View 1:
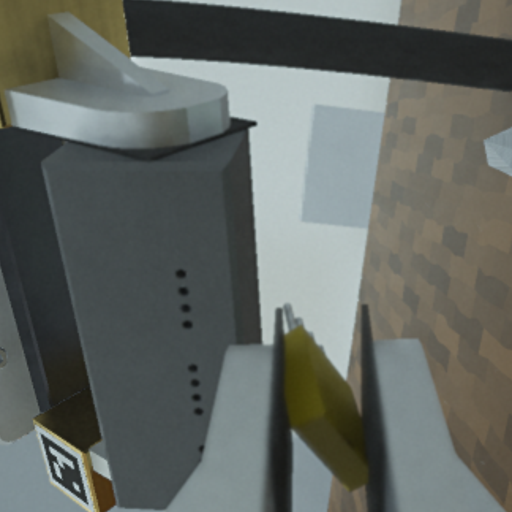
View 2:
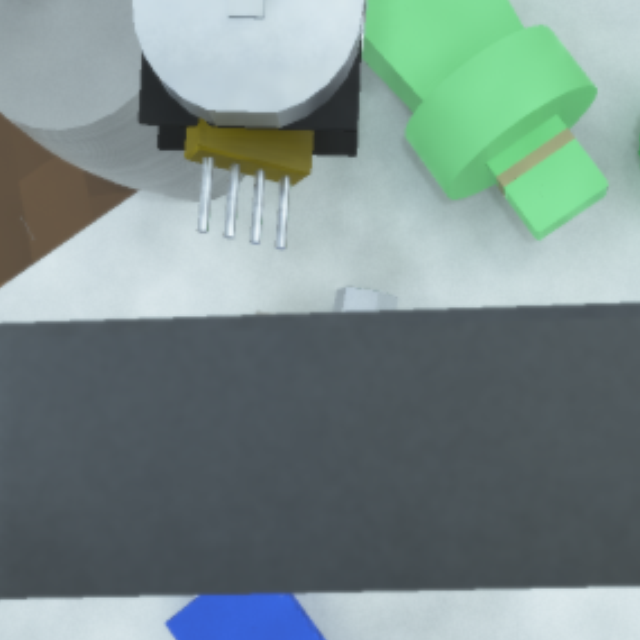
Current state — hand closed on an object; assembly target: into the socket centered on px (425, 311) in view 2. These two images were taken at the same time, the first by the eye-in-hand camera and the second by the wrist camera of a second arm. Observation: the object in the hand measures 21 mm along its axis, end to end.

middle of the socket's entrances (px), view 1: [196, 390]
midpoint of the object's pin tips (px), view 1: [303, 327]
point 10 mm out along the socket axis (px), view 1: [179, 436]
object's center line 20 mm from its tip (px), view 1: [335, 447]
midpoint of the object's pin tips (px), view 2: [242, 240]
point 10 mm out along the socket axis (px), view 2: [420, 173]
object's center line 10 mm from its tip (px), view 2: [250, 137]
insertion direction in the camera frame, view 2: [0.03, 1.00, 0.02]
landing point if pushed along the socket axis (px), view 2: [244, 319]
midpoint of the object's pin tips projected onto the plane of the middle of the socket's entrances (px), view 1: [308, 298]
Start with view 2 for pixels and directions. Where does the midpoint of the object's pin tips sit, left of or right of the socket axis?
left
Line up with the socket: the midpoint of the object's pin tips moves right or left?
right
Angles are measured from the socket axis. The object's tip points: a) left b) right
a
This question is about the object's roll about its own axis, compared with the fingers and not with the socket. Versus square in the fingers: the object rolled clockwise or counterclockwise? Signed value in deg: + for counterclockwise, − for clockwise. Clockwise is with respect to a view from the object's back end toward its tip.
28.4
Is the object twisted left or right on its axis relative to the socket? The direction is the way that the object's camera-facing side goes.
right
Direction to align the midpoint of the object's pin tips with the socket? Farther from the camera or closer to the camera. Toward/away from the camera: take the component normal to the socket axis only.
closer
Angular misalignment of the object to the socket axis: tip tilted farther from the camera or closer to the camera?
closer
